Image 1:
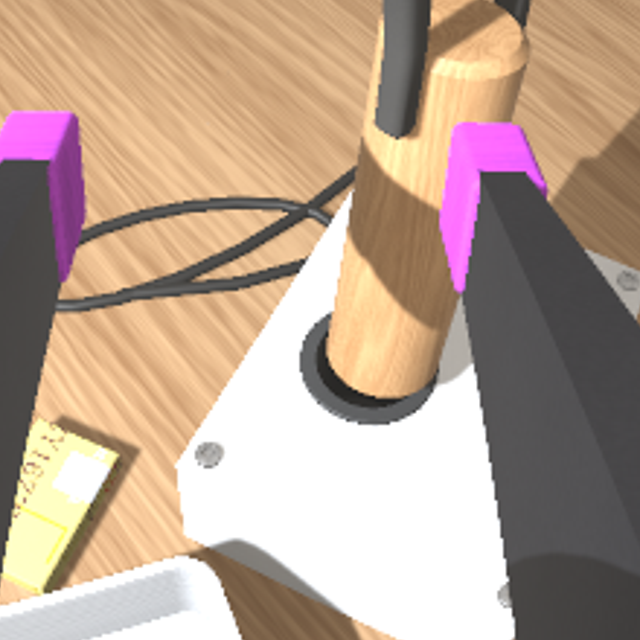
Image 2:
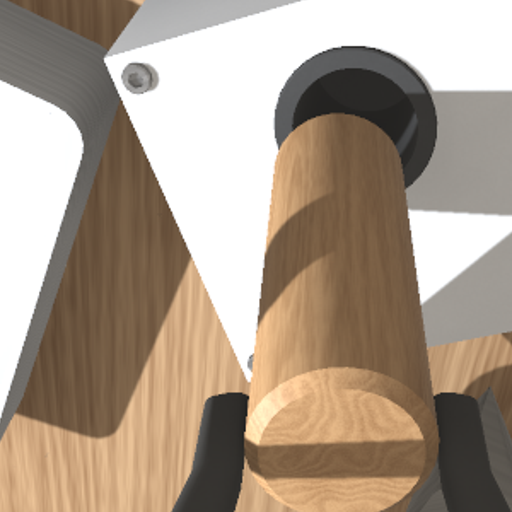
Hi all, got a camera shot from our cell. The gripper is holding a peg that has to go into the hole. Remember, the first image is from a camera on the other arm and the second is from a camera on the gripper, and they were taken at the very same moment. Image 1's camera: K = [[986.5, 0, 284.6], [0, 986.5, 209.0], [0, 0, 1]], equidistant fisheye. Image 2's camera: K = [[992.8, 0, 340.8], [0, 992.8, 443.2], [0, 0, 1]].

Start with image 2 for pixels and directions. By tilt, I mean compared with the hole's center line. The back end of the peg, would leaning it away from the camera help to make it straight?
Yes

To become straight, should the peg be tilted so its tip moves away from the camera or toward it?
It should be tilted so its tip moves toward the camera.

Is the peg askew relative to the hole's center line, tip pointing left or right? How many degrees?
left, 5°

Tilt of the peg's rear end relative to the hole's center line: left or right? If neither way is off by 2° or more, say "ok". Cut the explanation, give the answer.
right

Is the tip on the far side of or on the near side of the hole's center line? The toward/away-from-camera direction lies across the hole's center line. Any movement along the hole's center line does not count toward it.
far side

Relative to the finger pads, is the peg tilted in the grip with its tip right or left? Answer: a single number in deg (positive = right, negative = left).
0
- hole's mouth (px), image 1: [369, 360]
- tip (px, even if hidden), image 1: [382, 356]
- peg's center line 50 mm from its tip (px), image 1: [417, 205]
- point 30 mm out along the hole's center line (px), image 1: [384, 291]
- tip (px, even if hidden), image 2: [338, 173]
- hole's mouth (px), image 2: [354, 131]
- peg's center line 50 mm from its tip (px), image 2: [339, 294]
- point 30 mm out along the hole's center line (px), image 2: [343, 197]
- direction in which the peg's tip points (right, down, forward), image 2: [-0.01, -0.63, 0.78]
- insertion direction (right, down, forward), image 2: [0.08, -0.66, 0.75]
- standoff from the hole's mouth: 0.0106 m
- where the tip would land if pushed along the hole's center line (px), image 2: [342, 151]
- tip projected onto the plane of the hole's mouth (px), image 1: [376, 378]

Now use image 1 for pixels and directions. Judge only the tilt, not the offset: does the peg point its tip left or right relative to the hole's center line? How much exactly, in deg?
0°

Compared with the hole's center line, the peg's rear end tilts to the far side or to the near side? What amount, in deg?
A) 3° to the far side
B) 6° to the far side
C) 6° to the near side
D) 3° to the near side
B
